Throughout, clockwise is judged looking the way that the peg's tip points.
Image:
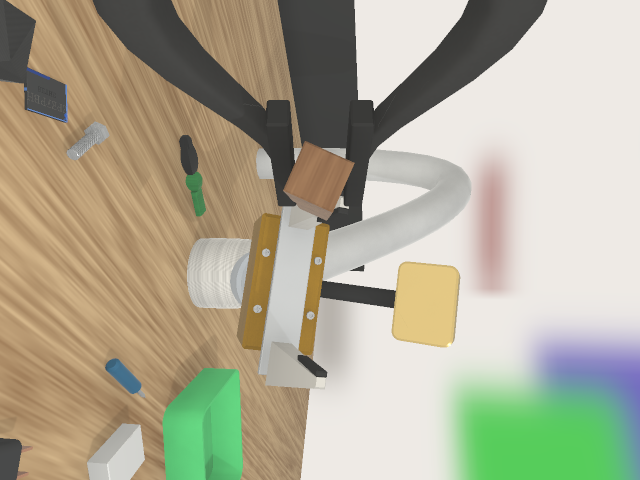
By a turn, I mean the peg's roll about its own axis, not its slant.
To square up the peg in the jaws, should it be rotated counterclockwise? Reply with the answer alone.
Yes
